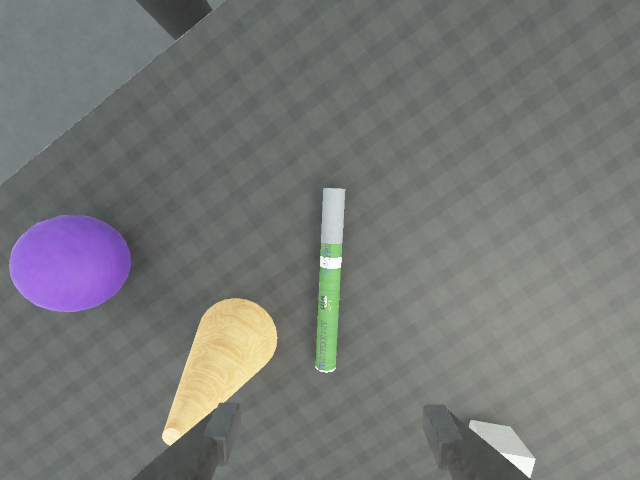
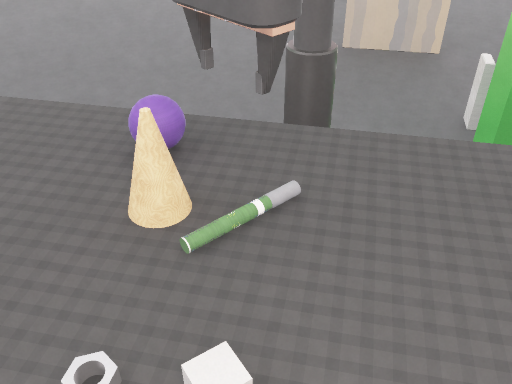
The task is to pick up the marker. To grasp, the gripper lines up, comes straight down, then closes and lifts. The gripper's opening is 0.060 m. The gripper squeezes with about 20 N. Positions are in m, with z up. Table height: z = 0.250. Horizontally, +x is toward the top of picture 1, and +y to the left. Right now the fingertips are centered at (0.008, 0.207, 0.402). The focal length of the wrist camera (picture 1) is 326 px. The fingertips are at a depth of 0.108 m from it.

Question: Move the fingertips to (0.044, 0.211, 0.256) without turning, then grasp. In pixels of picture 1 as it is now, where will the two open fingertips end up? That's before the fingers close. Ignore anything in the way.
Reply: (286, 244) and (365, 243)

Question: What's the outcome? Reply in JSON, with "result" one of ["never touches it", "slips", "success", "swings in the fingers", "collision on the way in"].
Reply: {"result": "success"}

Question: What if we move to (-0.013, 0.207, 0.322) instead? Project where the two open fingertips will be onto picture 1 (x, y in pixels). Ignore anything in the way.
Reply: (279, 356) and (382, 357)

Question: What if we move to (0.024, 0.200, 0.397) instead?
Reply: (264, 361) and (441, 362)
